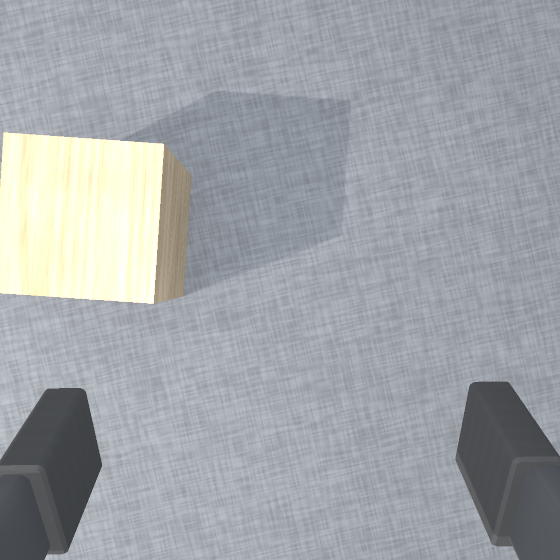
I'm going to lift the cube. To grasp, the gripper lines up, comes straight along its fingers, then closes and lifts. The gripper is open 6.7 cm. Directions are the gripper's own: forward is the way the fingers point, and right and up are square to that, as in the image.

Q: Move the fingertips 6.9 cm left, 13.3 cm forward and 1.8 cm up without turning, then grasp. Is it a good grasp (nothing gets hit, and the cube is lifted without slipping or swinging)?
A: Yes

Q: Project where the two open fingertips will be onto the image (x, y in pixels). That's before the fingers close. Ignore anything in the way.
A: (22, 166) and (188, 164)

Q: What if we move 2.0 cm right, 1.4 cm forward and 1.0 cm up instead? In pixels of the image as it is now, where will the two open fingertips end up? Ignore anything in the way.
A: (210, 339) and (544, 334)

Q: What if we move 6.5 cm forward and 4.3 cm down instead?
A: (179, 391) and (377, 388)
